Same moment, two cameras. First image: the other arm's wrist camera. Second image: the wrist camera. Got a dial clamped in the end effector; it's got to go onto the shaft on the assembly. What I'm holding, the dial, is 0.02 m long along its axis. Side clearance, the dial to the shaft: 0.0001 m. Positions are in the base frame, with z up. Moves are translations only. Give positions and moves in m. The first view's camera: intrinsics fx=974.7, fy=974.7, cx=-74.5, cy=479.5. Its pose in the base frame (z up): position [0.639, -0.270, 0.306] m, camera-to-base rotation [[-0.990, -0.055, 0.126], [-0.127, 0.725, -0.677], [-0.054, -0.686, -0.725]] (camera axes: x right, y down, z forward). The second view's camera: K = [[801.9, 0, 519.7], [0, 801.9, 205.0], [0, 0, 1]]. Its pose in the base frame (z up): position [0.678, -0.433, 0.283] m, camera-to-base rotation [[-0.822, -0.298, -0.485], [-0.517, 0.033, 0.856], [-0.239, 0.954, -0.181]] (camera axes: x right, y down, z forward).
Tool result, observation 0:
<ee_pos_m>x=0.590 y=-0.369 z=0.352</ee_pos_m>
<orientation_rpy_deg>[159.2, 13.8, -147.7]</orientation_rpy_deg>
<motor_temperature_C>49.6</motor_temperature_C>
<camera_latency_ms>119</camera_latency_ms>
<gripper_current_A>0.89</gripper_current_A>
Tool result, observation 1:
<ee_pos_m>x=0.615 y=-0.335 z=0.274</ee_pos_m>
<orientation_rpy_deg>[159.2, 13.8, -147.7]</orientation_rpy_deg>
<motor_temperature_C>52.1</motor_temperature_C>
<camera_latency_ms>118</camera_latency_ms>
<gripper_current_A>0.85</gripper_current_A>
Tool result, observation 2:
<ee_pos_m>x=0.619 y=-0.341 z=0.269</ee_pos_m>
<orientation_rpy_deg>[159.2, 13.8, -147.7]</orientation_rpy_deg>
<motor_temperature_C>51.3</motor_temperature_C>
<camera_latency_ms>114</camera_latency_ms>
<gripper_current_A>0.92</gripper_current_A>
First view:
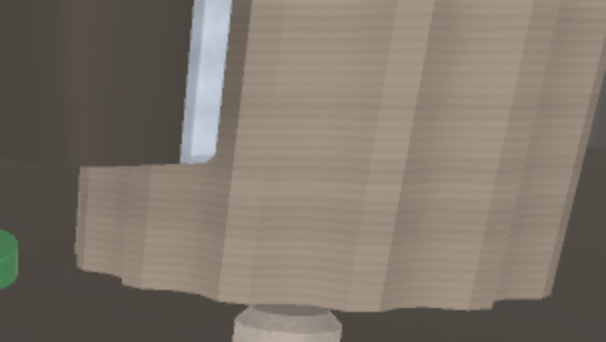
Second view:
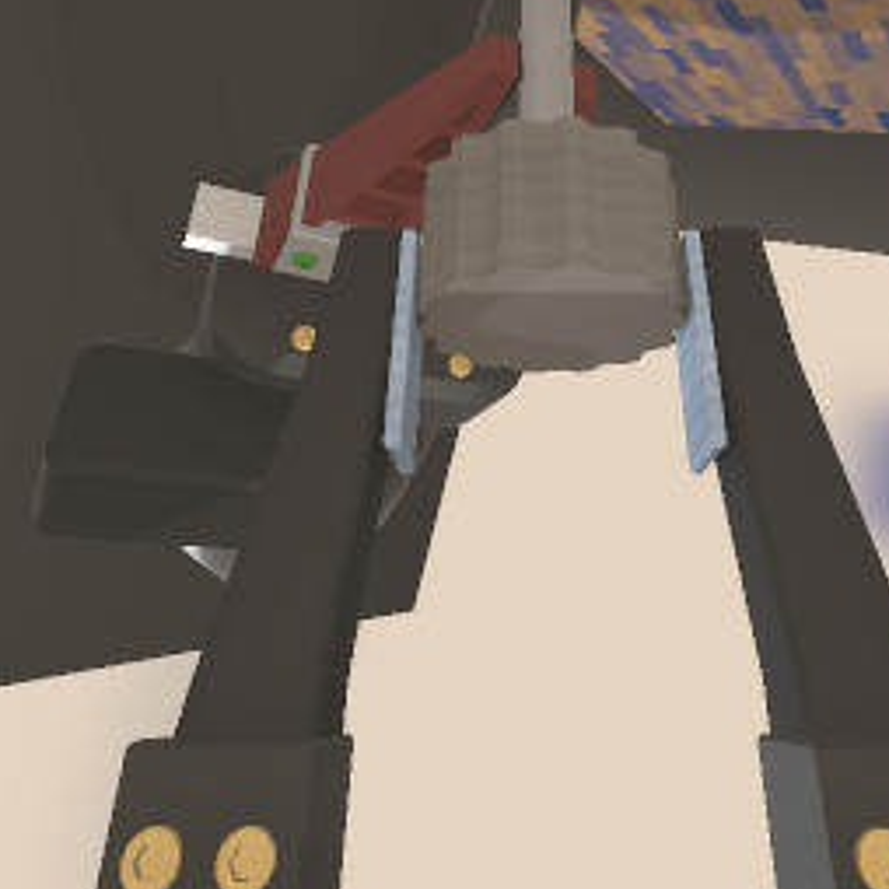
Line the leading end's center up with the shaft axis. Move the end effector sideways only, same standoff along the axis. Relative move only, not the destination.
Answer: x=0.000 y=0.000 z=0.000

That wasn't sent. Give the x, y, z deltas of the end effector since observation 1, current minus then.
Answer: x=0.004 y=-0.006 z=-0.005
